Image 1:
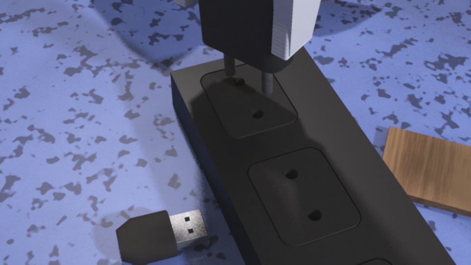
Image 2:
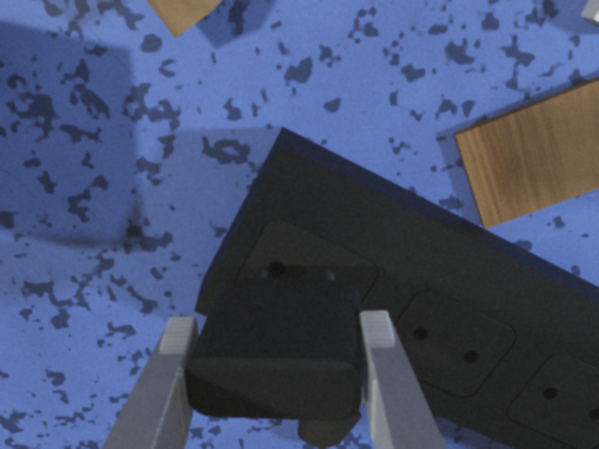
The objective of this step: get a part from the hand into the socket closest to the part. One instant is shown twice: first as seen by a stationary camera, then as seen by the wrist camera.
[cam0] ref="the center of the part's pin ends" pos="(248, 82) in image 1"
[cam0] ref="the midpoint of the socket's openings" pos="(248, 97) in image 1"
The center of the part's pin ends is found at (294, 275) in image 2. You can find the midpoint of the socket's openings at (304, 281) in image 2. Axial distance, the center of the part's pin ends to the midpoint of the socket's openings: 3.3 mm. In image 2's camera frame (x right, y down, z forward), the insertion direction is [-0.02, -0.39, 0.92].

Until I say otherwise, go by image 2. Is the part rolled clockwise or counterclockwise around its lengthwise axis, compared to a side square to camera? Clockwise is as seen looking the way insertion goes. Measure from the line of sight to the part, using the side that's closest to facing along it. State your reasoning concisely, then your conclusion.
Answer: Across its tip, its midline runs from (255, 274) to (333, 275)
Square to the camera, that would run from (255, 267) to (333, 282)
So it's rolled about 12° counterclockwise
=> Counterclockwise
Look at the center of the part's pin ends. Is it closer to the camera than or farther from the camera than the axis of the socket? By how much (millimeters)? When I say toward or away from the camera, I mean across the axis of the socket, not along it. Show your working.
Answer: Image 2: tip at (294, 275), socket at (304, 281)
Image 1: tip at (248, 82), socket at (248, 97)
Let g be the gap along the axis, d the offset away from image 2's camera, and s the offset to the right in image 2
s ≈ -3.0 mm
In image 2 it looks -2.1 mm out along the axis: 0.48 g + 0.88 d + 0.02 s = -2.1
In image 1 it looks 6.0 mm out along the axis: 0.7 g - 0.58 d - 0.42 s = 6.0
Solving: g = 3.3 mm, d = -4.1 mm
=> 4.1 mm closer
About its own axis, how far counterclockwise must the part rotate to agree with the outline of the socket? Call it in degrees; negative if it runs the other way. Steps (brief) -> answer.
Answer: Across its tip, its midline runs from (255, 274) to (333, 275)
Matched to the socket, that would run from (259, 257) to (328, 292)
So it's rolled about 29° counterclockwise
=> -29
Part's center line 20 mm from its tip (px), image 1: (246, 42)
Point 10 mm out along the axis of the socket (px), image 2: (305, 298)
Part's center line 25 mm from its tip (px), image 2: (285, 319)
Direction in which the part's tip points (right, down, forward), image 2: [0.08, -0.38, 0.92]
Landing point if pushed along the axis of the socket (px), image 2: (294, 270)
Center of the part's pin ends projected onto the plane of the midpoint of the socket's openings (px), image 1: (248, 88)
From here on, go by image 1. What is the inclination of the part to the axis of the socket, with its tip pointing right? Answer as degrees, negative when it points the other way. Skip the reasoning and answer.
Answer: 4
